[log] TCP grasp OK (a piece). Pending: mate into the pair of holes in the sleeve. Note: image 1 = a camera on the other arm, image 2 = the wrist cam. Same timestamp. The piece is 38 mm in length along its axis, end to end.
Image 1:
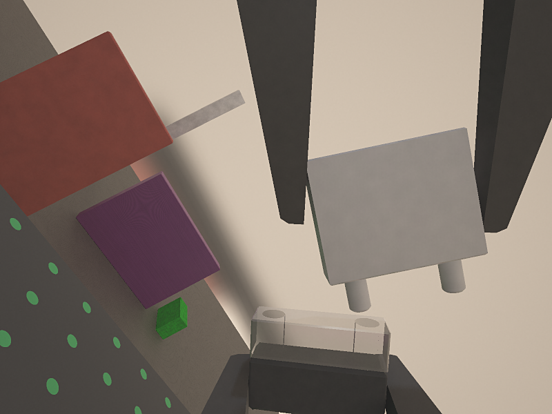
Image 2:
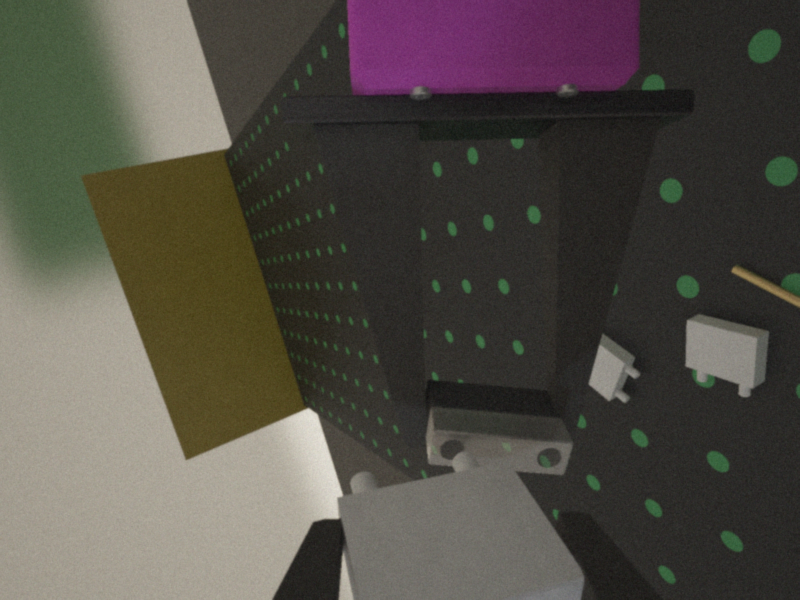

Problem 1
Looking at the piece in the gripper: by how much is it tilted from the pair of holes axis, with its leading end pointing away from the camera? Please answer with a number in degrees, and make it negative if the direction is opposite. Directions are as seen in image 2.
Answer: -4

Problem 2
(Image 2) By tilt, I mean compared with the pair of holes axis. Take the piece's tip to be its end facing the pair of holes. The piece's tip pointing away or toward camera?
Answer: toward

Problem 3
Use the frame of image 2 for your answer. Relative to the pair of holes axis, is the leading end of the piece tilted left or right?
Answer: Left

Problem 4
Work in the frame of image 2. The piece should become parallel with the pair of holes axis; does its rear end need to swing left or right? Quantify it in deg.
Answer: Left, 14°

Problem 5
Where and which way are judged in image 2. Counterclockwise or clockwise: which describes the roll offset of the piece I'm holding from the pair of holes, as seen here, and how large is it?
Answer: Counterclockwise, 8°.

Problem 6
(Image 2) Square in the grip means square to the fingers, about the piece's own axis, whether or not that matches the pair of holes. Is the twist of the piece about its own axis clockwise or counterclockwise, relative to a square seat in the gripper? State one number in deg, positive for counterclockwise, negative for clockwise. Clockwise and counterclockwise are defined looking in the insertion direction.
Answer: 0

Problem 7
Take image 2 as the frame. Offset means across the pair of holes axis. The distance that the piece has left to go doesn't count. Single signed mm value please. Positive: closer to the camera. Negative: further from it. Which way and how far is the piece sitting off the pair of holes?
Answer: 5

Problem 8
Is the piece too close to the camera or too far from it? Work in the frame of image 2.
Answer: Too close
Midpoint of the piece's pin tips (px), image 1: (407, 299)
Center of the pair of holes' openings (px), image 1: (319, 318)
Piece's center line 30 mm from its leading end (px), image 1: (385, 180)
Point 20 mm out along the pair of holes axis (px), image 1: (324, 240)
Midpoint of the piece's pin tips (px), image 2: (413, 469)
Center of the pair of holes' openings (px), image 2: (501, 454)
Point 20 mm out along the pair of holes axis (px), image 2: (520, 518)
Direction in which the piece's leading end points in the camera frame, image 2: [-0.27, -0.41, 0.87]
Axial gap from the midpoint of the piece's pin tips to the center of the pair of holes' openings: 6 mm
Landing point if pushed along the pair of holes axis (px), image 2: (412, 450)
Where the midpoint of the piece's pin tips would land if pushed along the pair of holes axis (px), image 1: (405, 324)
